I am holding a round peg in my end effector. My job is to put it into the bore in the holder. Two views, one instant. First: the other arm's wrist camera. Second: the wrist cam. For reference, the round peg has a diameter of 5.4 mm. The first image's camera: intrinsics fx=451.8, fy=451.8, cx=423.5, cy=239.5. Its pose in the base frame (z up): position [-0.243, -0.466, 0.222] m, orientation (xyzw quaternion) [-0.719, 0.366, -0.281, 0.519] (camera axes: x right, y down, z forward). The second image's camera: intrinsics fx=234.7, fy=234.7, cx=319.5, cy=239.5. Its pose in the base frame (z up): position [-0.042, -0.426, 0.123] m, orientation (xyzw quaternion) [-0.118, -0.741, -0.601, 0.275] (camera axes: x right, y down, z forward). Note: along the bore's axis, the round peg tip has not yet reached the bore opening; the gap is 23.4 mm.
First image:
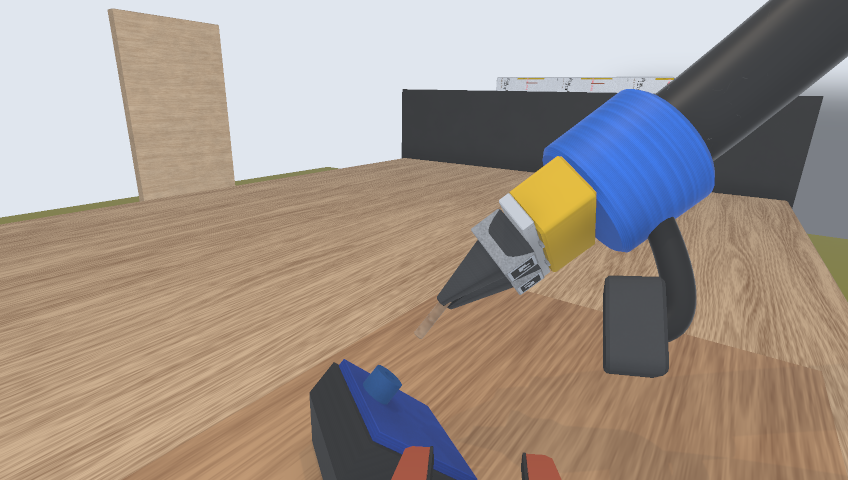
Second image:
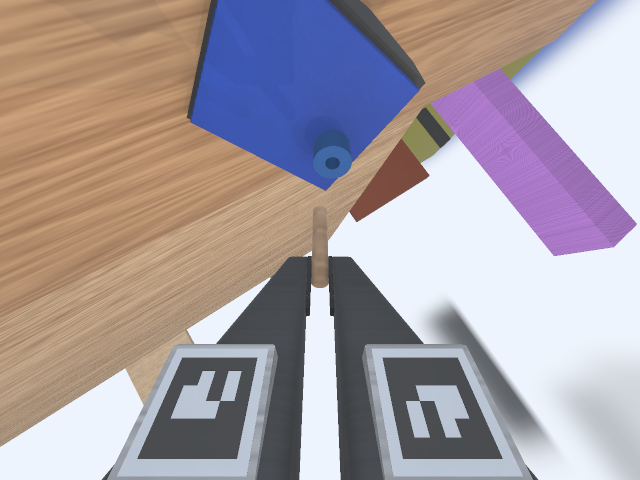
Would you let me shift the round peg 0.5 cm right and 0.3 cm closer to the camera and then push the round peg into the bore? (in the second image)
Yes. It's already straight, so go ahead.
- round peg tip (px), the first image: (417, 336)
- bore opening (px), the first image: (389, 375)
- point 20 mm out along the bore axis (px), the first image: (414, 344)
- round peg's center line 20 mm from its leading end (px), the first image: (441, 306)
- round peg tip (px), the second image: (319, 209)
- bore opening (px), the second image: (332, 163)
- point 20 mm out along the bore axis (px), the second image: (334, 197)
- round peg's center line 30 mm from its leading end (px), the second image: (319, 283)
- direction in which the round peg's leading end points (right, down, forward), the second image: [0.00, -0.82, 0.57]
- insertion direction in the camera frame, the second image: [0.00, -0.82, 0.57]
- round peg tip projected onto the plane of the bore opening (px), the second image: (319, 169)
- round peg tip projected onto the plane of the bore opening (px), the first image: (389, 371)
